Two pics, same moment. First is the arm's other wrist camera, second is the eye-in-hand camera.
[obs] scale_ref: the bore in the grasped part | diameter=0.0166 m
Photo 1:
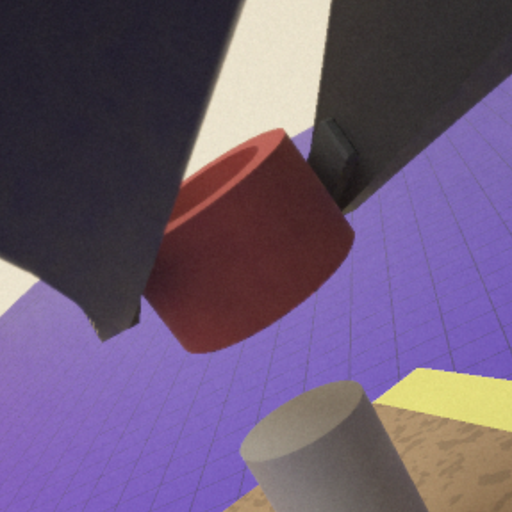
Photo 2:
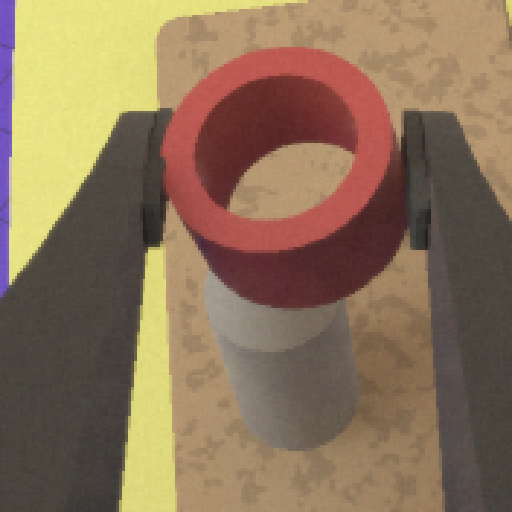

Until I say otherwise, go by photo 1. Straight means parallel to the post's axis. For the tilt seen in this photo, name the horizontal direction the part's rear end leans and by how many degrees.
Left, 5°
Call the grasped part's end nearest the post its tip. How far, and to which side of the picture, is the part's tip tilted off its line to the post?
5° to the right
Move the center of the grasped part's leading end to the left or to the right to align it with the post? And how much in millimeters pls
left, 4.3 mm
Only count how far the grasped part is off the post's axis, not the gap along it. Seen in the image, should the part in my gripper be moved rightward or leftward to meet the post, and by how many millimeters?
Leftward, 4.3 mm
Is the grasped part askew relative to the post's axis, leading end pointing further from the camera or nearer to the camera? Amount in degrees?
further, 4 deg
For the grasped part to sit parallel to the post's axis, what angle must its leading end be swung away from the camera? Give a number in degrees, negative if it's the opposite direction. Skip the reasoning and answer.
-4
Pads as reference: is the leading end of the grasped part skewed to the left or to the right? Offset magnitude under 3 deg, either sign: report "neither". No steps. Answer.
right
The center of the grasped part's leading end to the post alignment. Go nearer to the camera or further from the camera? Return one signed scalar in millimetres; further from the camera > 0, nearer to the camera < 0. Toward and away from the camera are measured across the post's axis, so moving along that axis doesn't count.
-2.8
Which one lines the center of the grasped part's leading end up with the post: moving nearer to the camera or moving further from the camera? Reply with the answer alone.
nearer
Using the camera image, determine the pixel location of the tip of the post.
(300, 419)
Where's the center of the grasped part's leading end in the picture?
(268, 288)
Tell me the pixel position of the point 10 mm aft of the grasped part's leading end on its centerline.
(216, 218)
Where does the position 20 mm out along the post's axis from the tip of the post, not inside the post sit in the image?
(212, 269)
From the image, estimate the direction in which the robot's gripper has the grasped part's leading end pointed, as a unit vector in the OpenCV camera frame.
[0.60, 0.73, 0.32]
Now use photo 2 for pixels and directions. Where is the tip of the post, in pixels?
(272, 288)
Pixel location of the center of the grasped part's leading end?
(303, 210)
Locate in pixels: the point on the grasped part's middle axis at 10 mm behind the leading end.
(283, 164)
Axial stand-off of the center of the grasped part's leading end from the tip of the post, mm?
14.4 mm
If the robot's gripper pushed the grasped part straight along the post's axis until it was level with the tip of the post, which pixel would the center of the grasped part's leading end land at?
(315, 273)
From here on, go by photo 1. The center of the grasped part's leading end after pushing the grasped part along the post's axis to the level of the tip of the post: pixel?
(328, 393)
